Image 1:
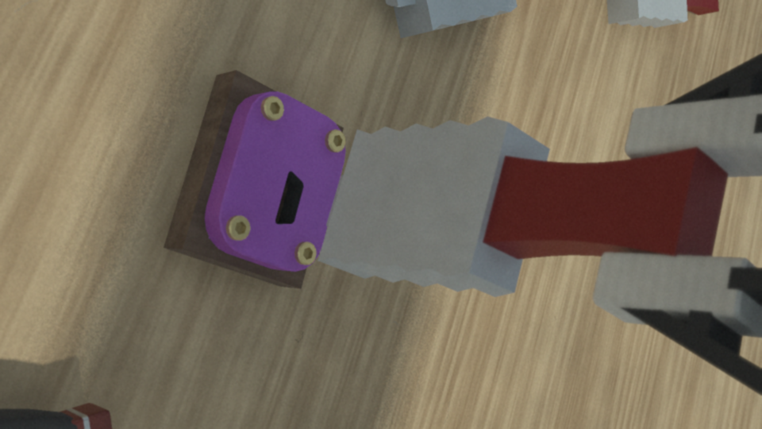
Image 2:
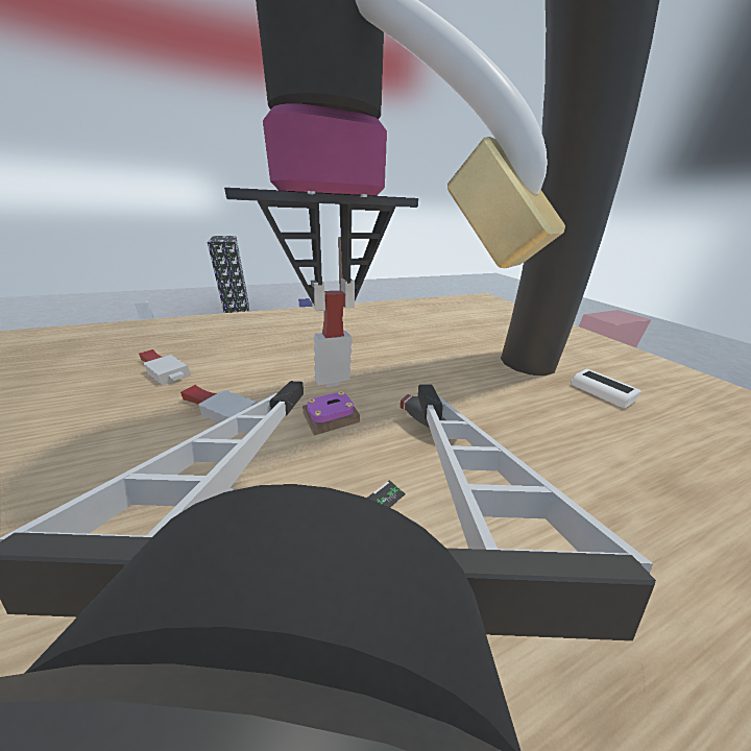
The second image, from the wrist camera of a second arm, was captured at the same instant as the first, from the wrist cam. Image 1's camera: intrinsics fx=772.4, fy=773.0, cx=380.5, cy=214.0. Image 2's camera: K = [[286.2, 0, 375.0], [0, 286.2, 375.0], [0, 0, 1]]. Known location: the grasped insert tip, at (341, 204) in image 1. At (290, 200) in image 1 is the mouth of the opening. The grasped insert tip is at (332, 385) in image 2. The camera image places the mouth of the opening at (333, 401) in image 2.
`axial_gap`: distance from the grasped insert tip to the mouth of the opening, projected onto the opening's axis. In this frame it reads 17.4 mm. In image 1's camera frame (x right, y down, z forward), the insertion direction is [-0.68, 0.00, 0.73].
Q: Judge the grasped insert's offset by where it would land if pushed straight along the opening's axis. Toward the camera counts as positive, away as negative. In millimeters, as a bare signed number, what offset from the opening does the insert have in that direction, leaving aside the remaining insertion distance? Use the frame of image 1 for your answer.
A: -2
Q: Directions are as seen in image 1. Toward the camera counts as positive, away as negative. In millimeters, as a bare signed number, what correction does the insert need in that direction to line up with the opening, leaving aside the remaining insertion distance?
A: 2
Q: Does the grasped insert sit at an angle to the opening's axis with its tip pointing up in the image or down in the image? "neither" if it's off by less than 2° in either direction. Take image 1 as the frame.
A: neither
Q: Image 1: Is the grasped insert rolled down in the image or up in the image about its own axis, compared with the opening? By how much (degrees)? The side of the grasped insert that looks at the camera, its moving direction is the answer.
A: 1° up
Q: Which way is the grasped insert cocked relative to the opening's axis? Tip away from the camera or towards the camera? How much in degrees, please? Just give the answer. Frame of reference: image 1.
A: 3° away
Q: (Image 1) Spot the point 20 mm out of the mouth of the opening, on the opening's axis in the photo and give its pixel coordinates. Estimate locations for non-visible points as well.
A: (341, 198)
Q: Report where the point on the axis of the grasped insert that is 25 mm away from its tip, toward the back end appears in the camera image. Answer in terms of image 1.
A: (411, 205)
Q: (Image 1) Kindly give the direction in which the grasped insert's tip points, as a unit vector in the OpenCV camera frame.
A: [-0.64, -0.02, 0.77]
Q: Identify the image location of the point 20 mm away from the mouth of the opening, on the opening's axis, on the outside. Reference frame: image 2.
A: (332, 384)
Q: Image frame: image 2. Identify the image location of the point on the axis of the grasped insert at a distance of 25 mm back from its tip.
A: (332, 362)
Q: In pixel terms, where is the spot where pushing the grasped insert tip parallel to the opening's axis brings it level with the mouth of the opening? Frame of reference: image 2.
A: (332, 400)
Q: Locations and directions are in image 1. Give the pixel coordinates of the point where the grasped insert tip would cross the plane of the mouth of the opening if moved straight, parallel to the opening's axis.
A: (296, 204)
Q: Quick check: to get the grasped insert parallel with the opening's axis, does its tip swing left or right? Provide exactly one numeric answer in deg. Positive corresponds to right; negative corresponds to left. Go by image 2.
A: 3
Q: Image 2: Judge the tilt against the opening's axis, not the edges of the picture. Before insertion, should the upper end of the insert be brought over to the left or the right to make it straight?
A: left
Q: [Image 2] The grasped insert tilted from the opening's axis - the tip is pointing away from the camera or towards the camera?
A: Away
